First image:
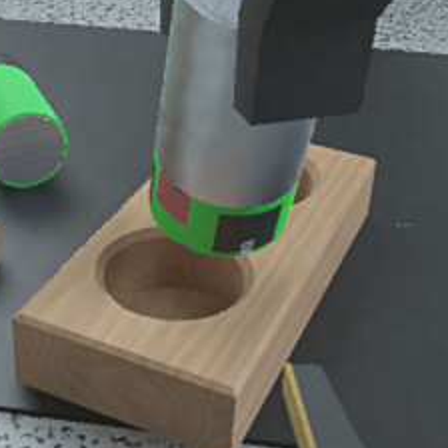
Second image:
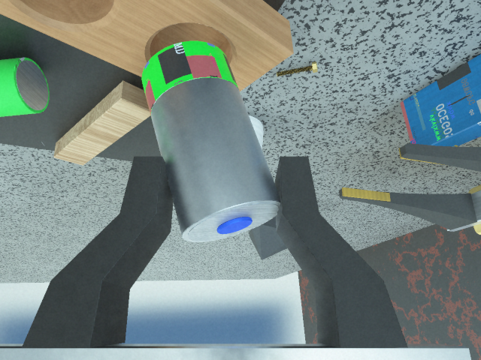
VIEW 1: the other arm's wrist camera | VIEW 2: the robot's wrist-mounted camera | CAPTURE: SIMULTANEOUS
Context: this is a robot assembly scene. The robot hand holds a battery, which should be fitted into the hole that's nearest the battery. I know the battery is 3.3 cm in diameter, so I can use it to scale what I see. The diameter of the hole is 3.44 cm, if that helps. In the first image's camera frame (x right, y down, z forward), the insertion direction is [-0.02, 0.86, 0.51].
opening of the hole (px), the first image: (174, 269)
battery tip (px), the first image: (218, 204)
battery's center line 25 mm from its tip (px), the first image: (234, 124)
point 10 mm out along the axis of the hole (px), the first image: (175, 235)
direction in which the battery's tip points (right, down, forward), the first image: [-0.09, 0.71, 0.70]
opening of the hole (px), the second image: (191, 58)
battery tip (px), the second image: (186, 74)
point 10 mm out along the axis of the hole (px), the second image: (191, 77)
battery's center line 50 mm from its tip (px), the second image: (224, 192)
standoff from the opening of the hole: 17 mm
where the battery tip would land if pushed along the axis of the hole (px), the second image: (186, 40)
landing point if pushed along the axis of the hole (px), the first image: (214, 261)
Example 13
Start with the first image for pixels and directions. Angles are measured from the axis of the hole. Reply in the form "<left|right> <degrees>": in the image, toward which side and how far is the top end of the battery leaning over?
right 5.0
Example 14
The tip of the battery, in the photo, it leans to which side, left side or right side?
left
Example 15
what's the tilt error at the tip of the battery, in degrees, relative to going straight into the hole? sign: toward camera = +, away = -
-13.8°
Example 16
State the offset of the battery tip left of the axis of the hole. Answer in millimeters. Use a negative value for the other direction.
-10
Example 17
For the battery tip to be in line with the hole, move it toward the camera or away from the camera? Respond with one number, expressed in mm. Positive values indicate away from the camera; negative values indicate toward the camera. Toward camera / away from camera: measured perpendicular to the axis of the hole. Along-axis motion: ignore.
-4
